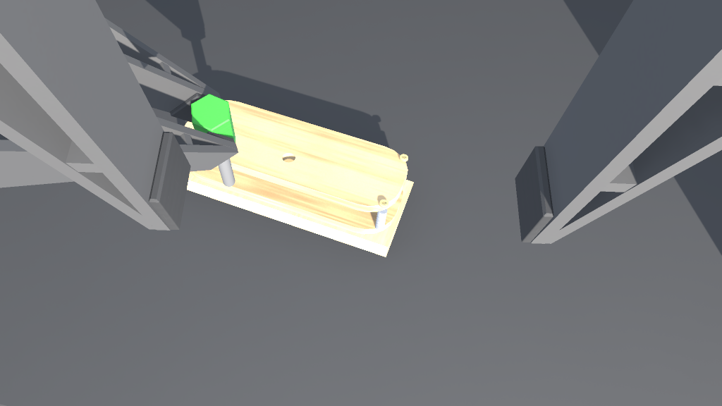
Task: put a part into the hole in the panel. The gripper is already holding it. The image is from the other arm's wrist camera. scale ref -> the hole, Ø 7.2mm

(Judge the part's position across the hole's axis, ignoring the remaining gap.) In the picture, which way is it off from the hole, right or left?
left

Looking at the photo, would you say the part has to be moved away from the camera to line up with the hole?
Yes

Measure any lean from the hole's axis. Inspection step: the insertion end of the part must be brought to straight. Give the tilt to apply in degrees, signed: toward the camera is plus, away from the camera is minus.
21°

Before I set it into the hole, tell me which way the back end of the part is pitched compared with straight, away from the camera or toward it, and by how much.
Toward the camera by 21°
